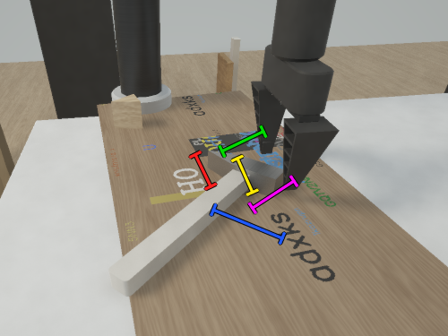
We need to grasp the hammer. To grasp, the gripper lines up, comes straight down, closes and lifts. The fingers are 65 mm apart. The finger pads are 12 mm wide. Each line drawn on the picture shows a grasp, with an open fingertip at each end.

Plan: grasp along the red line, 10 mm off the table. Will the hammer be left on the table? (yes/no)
yes
